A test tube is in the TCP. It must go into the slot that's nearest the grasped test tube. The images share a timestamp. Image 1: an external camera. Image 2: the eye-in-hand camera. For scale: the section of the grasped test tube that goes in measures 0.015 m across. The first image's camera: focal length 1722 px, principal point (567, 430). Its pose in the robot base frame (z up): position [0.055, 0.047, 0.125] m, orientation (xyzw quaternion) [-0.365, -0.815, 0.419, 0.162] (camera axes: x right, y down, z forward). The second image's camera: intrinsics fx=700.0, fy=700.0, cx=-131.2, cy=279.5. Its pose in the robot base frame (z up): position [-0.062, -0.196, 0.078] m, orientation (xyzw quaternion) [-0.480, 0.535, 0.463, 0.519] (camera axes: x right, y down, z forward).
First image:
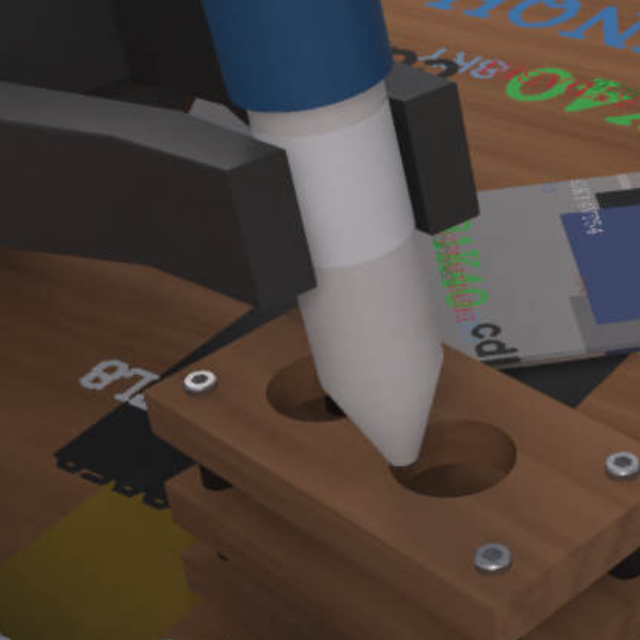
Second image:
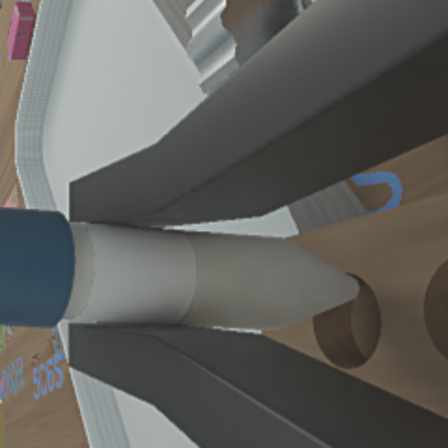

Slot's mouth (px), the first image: (453, 457)
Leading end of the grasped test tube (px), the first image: (403, 457)
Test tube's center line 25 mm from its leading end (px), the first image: (360, 281)
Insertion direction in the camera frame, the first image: [0.04, 0.80, 0.60]
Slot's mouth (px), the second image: (344, 320)
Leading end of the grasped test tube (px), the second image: (349, 288)
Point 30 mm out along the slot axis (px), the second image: (166, 320)
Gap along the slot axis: 0.13 cm
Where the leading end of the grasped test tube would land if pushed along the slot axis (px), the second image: (357, 288)
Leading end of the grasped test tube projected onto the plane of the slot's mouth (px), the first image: (404, 465)
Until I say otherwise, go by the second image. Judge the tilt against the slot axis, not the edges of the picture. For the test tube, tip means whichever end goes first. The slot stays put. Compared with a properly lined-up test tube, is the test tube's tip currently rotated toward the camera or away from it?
The tip is rotated 5° away from the camera.
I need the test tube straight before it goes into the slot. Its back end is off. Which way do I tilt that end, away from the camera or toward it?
Away from the camera.
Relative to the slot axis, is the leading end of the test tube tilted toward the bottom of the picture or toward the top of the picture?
Down
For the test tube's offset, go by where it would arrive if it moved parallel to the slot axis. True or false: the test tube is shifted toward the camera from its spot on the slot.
True
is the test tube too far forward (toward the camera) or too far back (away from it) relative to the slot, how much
too far forward, 3.1 mm
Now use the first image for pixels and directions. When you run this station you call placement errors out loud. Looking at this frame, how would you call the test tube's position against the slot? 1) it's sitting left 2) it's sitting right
1
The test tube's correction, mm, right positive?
6.1 mm
